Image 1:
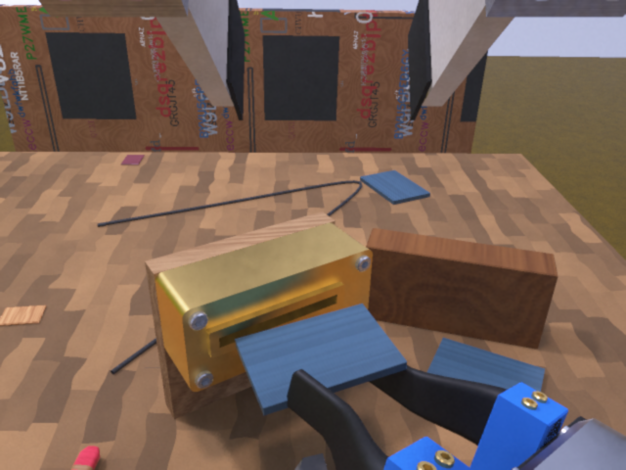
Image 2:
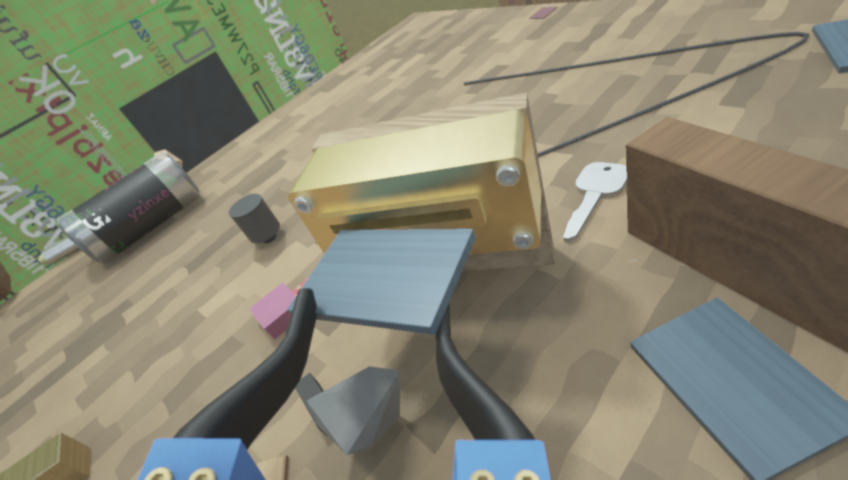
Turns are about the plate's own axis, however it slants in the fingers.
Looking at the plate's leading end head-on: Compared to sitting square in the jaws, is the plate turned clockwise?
Yes

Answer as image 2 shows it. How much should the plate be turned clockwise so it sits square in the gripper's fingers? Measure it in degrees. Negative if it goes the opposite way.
22.6

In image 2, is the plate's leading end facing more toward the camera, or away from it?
Away

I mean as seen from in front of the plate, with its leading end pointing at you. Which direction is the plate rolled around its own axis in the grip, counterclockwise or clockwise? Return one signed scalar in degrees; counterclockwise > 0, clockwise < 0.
-22.6
